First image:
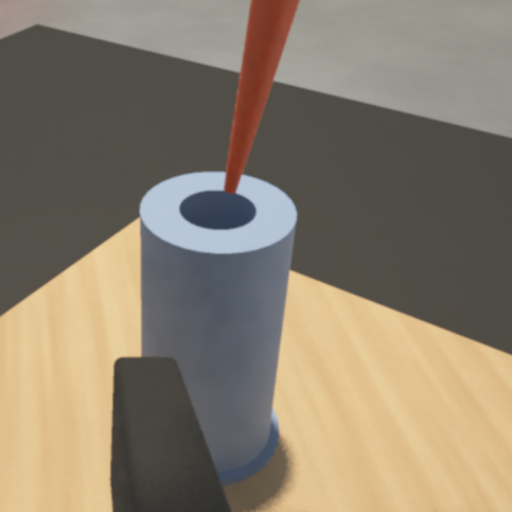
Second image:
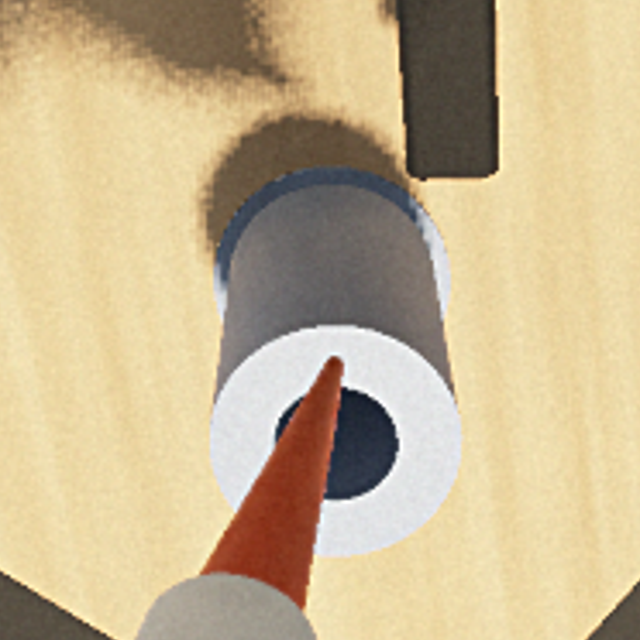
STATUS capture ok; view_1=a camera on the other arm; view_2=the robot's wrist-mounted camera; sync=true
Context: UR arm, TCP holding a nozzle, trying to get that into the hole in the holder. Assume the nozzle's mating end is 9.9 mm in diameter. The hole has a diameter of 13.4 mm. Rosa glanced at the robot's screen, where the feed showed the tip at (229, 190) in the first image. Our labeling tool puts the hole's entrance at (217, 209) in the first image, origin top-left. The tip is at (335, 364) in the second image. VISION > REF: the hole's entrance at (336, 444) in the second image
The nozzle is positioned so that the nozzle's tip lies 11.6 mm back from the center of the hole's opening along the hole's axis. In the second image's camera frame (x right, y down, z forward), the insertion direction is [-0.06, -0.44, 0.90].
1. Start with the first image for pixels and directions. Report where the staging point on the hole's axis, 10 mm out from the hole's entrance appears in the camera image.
(220, 157)

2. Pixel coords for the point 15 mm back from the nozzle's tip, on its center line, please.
(252, 95)

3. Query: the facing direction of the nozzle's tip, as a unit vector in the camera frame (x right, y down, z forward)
[-0.15, 0.84, 0.52]

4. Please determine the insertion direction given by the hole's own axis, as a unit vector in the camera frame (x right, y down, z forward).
[0.01, 0.82, 0.57]

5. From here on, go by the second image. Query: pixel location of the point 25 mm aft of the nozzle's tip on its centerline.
(292, 482)

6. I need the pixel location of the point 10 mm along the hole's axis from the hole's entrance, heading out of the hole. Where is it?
(336, 483)

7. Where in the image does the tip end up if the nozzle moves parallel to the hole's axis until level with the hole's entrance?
(334, 324)

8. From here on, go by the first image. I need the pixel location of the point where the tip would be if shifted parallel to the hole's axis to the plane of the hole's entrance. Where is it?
(225, 254)

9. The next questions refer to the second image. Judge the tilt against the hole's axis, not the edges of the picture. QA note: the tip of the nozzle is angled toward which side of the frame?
Right

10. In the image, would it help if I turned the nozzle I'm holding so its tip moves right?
No

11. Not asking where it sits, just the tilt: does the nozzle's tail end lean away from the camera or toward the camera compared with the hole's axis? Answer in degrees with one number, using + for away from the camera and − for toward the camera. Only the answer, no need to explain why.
+3.1

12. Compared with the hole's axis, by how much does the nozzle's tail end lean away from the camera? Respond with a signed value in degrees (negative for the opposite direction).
+3.1

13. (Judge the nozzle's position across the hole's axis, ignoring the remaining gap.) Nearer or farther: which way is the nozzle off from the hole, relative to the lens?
Nearer

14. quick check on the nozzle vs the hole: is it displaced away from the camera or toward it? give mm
toward the camera, 13.7 mm
